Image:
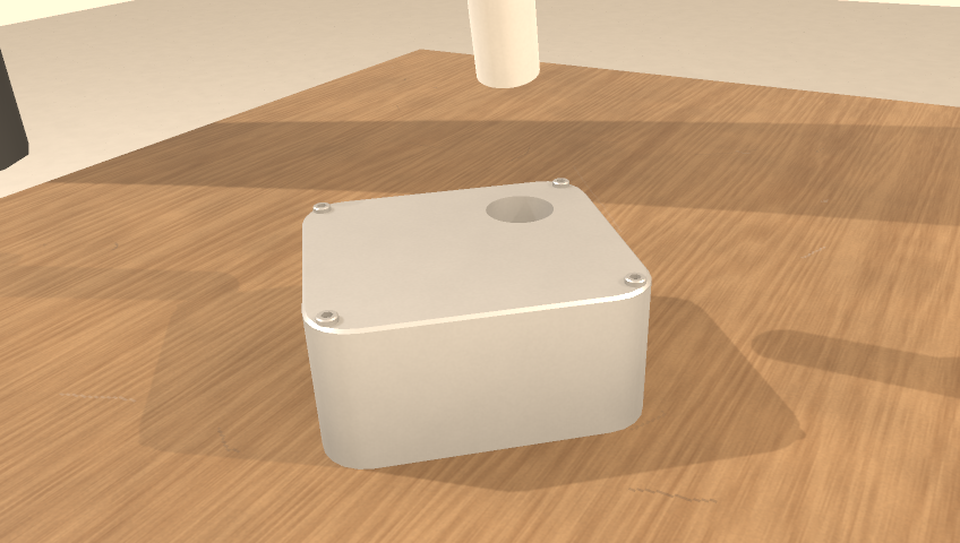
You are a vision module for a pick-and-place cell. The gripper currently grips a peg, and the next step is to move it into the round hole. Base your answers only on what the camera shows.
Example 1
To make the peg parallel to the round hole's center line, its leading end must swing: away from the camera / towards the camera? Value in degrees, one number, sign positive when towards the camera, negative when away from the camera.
14
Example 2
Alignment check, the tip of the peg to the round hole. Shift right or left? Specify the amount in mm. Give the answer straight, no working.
2 mm right
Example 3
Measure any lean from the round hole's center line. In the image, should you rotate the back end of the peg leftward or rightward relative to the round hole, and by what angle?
Rightward, 4°
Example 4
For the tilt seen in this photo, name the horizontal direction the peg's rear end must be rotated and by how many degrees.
Right, 4°
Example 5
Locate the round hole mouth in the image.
(519, 209)
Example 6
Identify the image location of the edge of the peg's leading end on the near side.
(508, 88)
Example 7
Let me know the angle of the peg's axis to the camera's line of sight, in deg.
62
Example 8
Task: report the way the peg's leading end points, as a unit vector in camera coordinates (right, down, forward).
[0.11, 0.74, 0.66]
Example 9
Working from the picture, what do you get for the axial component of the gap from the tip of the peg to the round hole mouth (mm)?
37
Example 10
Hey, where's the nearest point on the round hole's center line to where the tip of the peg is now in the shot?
(517, 71)
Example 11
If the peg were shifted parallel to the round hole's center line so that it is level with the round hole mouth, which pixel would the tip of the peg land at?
(510, 209)
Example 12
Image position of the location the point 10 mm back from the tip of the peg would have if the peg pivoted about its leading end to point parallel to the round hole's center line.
(507, 31)
